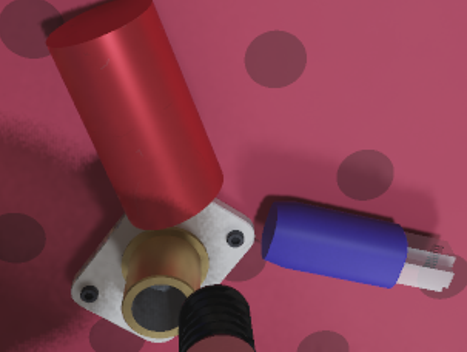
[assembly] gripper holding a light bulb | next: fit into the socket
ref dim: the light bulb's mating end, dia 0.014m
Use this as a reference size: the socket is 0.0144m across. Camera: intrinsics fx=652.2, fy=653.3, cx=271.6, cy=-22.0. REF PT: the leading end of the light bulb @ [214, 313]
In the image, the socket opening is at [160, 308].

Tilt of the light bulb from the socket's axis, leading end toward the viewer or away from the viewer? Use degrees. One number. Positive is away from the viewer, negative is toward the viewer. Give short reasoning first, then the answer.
If it were straight, the light bulb would be seen about 43° from end-on
It's seen about 39° from end-on
Its rear end leans 43 - 39 = 4° toward the viewer, so its leading end points away from the viewer
So: 4

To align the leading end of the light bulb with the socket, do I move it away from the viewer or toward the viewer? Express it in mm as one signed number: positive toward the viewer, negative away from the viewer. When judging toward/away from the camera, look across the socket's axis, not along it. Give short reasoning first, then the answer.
Leading end at [214, 313], socket at [160, 308]
Gap along the axis ≈ 31.2 mm
Pushed straight in, it lands at [214, 212]
Its miss has a component of 97.0 px toward the viewer
Scale that way ≈ 3.45 px/mm
Offset = 97.0 / 3.45 = 28.1 mm
So: -28.1

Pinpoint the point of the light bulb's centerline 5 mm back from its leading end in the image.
[215, 332]

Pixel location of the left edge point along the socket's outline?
[131, 308]

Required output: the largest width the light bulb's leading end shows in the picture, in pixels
71

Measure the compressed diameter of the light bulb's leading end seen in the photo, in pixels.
60

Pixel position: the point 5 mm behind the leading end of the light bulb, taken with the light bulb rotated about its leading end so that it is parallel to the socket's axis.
[214, 334]

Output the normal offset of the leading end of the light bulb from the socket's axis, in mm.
30.4

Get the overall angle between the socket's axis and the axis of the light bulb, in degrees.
6
